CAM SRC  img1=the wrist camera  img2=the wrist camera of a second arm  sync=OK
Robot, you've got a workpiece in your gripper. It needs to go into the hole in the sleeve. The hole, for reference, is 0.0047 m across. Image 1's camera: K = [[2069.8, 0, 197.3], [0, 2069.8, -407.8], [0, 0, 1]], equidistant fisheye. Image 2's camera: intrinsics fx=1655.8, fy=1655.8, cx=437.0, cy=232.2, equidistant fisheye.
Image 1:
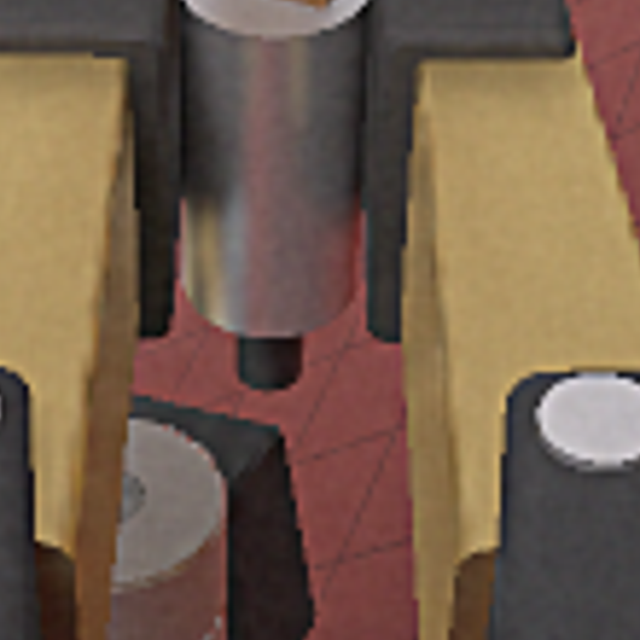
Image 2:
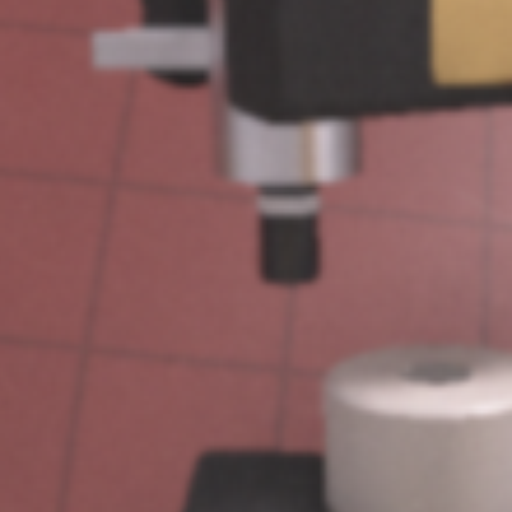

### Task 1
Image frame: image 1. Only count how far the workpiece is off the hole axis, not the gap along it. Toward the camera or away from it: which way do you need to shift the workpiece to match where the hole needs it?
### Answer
Toward
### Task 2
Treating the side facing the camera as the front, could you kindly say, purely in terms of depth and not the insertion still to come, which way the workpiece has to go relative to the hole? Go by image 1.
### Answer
Toward the front
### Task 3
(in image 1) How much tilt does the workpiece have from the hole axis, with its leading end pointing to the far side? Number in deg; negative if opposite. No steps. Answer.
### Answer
0
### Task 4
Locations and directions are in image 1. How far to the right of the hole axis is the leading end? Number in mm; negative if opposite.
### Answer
9.8
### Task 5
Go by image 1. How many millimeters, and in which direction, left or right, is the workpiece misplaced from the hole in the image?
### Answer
9.8 mm, right
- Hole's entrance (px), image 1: (104, 496)
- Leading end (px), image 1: (269, 369)
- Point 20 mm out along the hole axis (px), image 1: (91, 245)
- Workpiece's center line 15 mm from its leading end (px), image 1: (272, 176)
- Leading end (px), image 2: (290, 278)
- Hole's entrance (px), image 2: (437, 374)
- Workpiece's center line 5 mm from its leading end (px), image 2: (288, 204)
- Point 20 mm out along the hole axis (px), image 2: (437, 60)
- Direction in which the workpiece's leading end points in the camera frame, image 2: [0.00, 0.98, 0.21]
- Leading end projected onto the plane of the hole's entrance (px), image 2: (291, 348)
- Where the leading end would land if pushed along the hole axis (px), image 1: (268, 424)
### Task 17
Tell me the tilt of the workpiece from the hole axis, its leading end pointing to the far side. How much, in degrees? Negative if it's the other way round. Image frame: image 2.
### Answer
0
